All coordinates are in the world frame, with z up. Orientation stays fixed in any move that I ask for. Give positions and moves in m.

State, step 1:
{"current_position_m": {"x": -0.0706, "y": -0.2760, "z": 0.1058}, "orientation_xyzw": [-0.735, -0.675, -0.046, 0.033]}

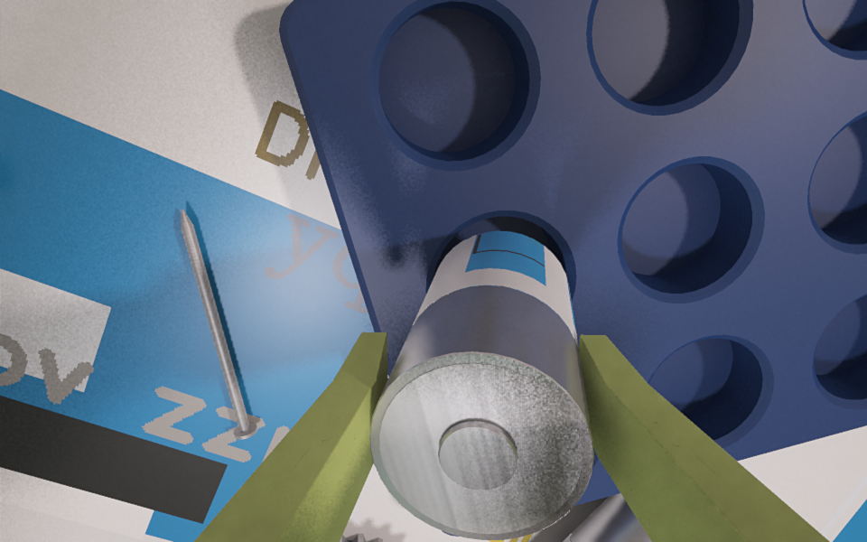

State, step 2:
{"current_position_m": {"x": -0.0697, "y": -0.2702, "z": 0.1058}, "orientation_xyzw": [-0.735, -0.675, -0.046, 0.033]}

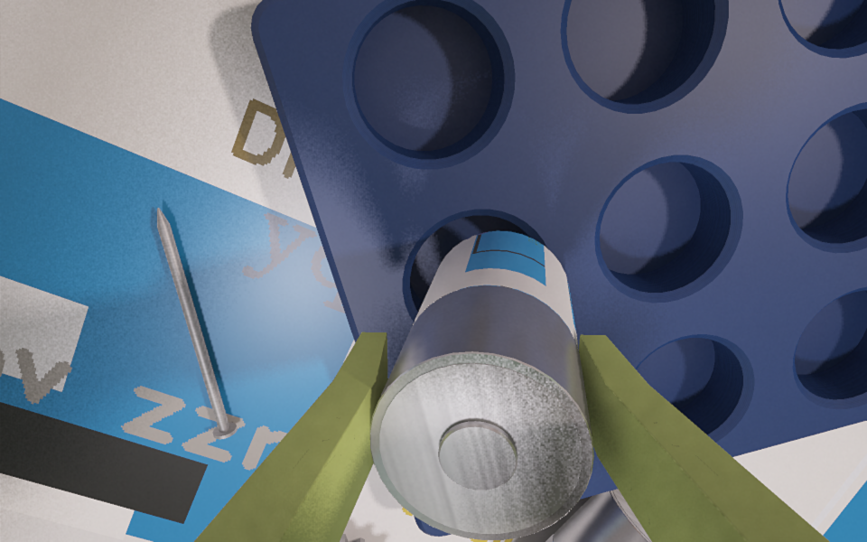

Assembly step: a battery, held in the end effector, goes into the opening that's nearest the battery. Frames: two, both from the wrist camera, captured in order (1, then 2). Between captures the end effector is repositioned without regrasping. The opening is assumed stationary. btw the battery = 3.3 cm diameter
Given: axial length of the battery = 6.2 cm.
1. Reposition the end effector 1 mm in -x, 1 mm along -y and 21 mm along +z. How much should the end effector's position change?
{"x": -0.0010, "y": -0.0010, "z": 0.0210}
